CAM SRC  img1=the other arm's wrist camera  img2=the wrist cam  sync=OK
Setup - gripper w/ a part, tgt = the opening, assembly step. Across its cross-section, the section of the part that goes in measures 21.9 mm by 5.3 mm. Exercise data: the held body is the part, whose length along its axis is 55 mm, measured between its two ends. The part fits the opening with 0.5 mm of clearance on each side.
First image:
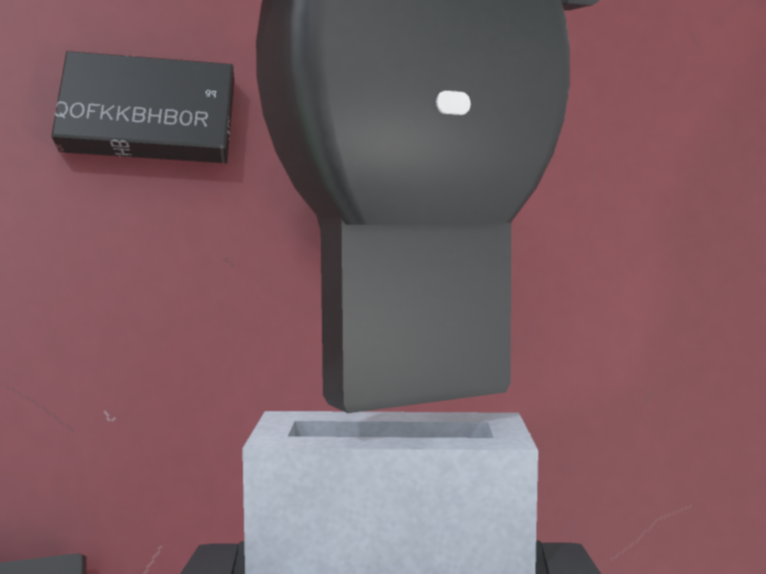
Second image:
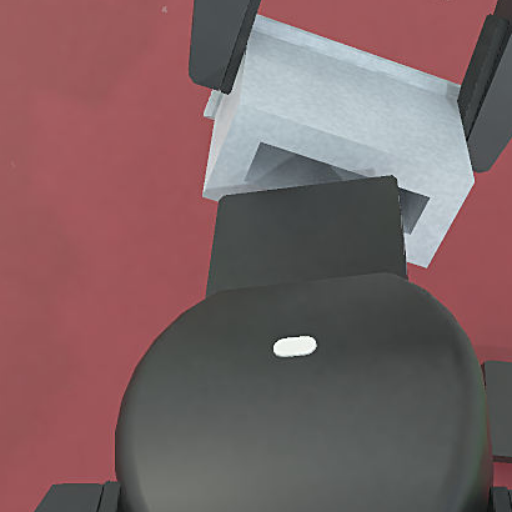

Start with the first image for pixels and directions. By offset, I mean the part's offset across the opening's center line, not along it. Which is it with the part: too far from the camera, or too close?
Too far from the camera, 1 mm.
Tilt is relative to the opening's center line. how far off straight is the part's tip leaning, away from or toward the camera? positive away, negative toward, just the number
-2°
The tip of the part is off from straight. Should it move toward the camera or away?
away
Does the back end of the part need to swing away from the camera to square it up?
No
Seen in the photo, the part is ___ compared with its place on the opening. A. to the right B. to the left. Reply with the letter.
A
